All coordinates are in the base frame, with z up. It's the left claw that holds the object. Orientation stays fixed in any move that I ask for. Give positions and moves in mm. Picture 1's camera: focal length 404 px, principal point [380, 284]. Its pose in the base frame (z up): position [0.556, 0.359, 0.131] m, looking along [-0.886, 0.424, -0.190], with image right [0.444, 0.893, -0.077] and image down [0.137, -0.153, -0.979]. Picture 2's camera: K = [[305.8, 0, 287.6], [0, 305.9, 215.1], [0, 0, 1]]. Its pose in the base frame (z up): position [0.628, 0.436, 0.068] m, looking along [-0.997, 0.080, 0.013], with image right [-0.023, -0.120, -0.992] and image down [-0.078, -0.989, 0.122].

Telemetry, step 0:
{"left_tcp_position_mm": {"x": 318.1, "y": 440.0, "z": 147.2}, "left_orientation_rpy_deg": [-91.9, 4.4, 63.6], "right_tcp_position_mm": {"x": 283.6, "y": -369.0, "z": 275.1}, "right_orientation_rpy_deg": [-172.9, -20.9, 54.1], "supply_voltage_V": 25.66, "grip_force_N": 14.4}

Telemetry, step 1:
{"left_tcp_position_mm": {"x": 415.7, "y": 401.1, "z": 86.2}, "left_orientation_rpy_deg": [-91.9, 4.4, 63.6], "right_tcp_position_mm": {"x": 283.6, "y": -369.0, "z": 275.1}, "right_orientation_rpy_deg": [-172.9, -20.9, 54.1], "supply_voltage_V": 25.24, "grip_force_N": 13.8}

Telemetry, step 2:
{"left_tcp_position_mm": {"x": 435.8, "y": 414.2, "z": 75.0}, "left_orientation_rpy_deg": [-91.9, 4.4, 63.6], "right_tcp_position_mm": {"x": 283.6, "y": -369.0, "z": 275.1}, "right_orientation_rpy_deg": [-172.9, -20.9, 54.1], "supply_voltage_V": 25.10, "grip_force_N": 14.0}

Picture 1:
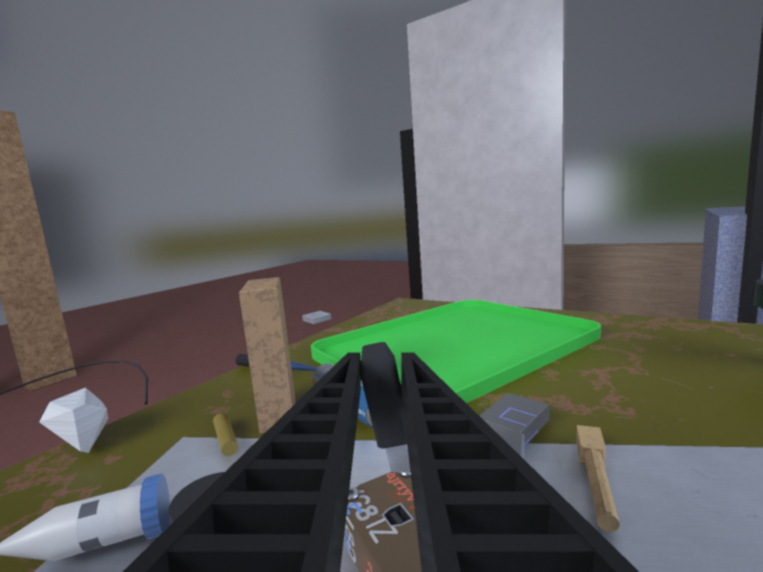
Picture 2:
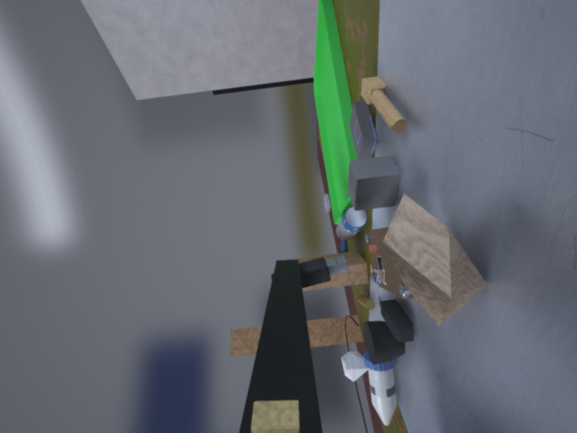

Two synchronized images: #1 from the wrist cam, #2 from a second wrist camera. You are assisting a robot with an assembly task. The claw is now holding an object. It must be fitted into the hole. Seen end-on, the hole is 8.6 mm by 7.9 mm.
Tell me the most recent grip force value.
14.0 N
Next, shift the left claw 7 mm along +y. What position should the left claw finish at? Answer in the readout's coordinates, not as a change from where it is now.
{"x": 435.8, "y": 421.2, "z": 75.0}
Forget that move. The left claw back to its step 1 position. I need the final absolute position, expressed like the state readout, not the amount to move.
{"x": 415.7, "y": 401.1, "z": 86.2}
